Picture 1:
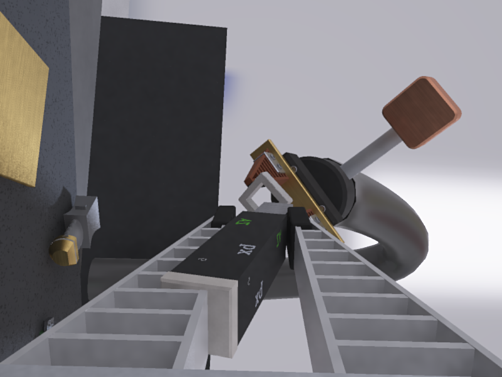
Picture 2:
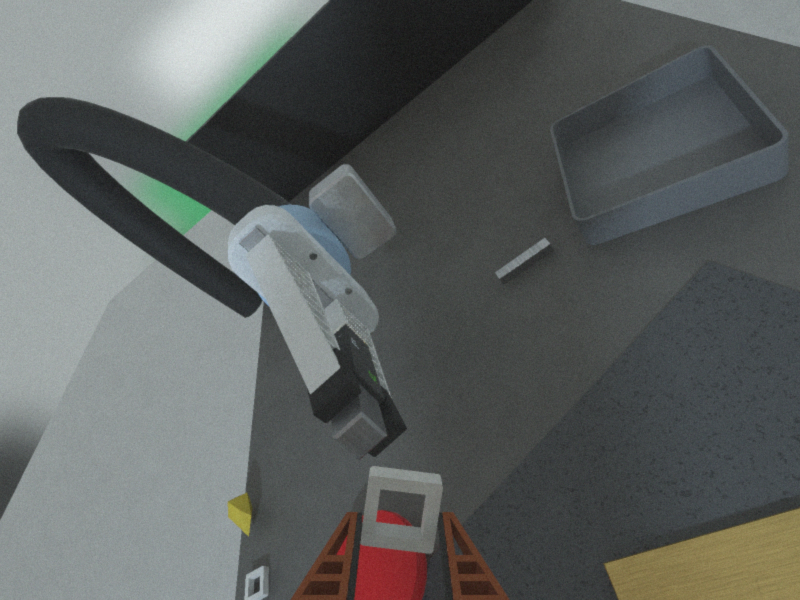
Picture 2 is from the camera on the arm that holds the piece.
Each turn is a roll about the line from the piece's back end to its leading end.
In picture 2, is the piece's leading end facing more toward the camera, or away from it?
away
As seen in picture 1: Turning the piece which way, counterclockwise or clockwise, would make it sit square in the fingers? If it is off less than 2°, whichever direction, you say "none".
clockwise
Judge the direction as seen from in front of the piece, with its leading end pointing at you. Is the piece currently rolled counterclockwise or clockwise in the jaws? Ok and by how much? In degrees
8° counterclockwise
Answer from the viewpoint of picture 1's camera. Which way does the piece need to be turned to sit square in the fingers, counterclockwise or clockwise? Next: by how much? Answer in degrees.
8° clockwise
